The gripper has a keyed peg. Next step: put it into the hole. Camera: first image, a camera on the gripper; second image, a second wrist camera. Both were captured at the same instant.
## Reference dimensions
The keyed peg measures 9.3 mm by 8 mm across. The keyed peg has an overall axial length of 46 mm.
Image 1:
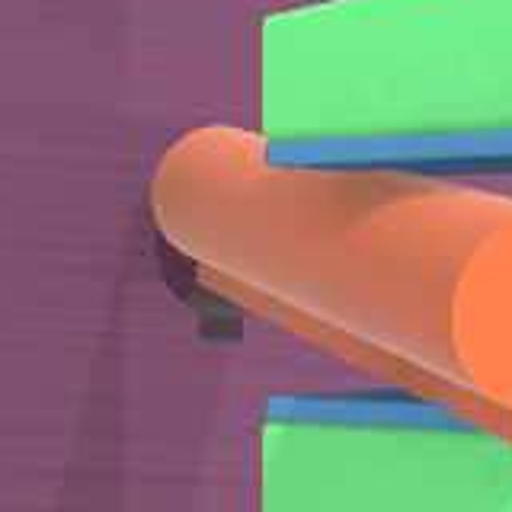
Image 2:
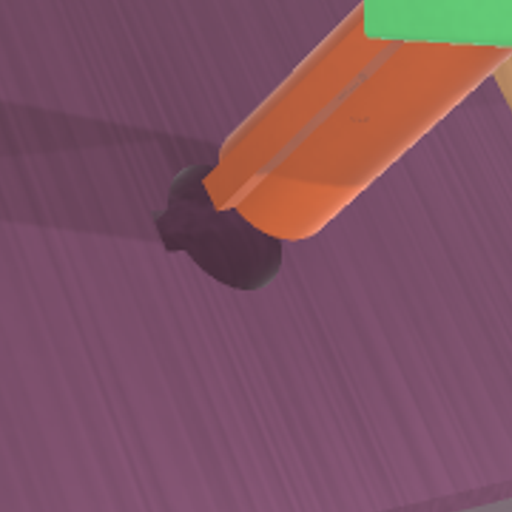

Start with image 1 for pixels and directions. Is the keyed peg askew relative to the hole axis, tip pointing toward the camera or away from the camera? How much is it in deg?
1 degree away

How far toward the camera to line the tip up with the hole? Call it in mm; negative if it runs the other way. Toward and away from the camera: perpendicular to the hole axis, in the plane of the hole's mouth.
-1.1

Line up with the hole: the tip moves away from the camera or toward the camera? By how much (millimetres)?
1.1 mm away

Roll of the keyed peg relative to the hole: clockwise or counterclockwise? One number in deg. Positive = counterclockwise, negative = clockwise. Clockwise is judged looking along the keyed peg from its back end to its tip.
4

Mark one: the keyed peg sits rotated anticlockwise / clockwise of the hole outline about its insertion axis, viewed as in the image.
anticlockwise
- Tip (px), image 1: [217, 194]
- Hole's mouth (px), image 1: [226, 246]
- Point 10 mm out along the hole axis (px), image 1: [279, 244]
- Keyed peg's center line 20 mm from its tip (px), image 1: [329, 234]
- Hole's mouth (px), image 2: [225, 226]
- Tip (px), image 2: [274, 182]
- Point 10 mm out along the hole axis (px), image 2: [330, 140]
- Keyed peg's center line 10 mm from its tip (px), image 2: [363, 96]
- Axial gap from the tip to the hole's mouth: 2.5 mm
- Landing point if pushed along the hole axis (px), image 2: [250, 202]
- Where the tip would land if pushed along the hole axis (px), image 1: [205, 195]
